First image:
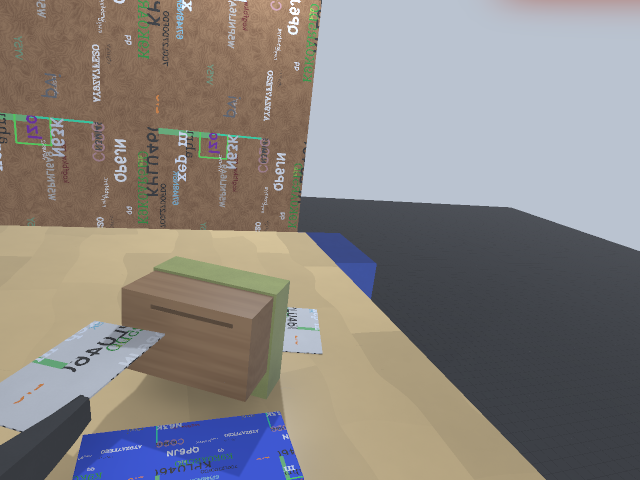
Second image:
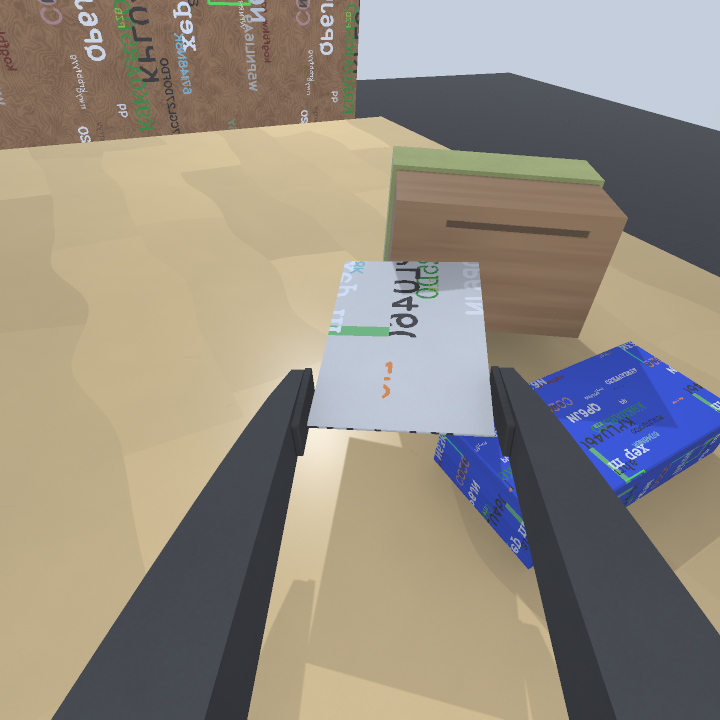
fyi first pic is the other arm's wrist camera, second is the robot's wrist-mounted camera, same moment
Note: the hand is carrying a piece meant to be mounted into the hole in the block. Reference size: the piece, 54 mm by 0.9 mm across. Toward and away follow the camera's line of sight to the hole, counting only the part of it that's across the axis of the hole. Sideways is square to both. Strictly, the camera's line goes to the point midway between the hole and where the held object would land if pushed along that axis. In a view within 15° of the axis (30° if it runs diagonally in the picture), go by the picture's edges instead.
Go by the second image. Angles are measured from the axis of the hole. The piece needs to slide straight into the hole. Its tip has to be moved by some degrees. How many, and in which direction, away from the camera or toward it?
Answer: 5 degrees, away from the camera.
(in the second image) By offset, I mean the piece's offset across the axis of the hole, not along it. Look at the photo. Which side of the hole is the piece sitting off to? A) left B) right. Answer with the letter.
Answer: A
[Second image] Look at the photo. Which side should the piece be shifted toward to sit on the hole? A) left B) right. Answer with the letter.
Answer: B
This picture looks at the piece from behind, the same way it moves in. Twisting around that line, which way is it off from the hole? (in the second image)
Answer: Counterclockwise.
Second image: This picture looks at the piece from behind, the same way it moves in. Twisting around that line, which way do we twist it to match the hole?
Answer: Clockwise.
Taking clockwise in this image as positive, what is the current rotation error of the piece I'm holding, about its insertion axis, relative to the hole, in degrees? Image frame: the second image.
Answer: -6°
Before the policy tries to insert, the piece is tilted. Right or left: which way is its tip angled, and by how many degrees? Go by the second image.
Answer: Right, 5 degrees
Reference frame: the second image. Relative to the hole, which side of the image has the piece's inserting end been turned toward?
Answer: Right
